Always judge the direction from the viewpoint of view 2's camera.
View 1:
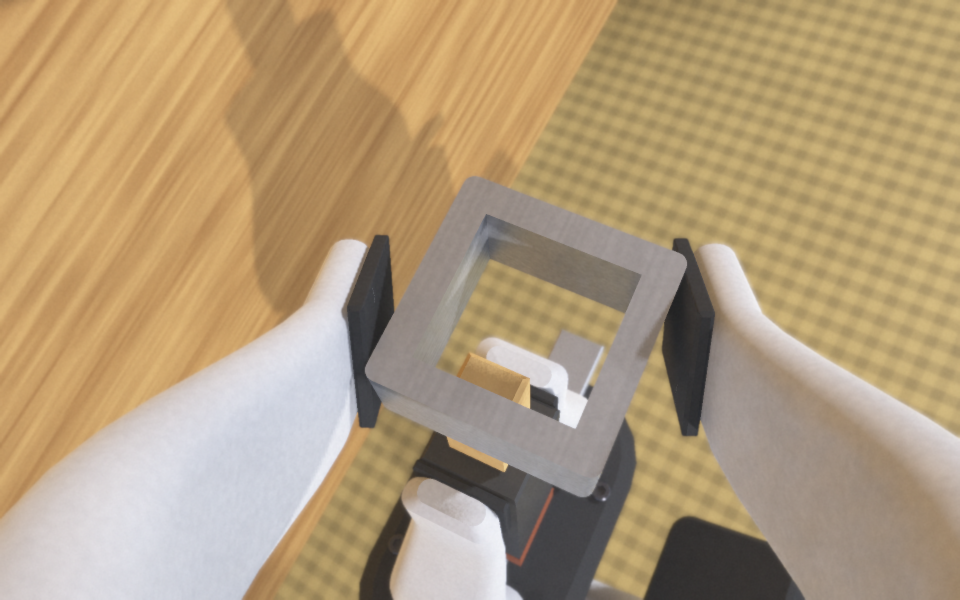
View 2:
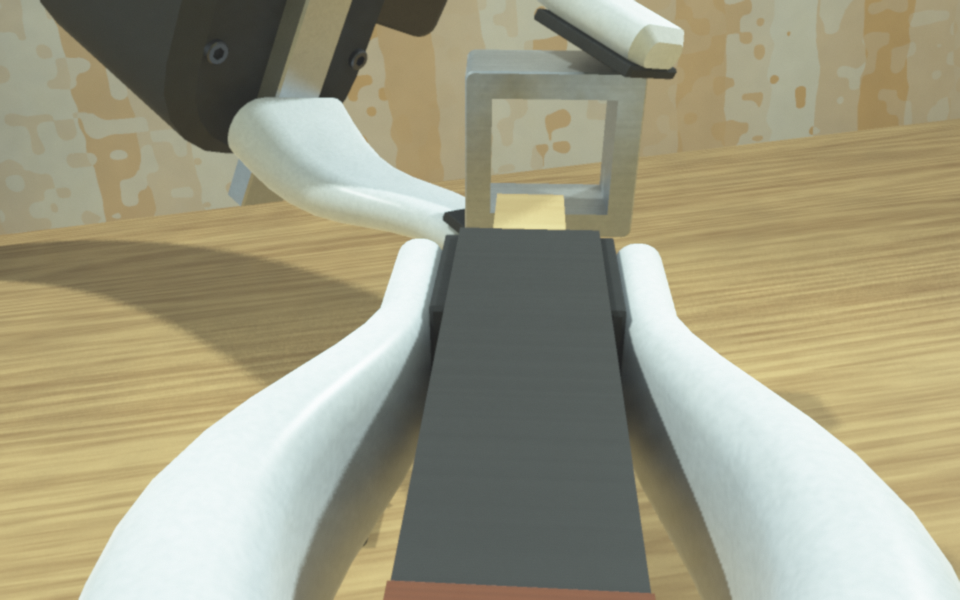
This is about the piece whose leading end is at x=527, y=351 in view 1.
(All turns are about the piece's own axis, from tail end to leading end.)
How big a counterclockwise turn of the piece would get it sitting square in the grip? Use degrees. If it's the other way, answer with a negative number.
-23.0
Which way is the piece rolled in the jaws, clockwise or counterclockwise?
counterclockwise
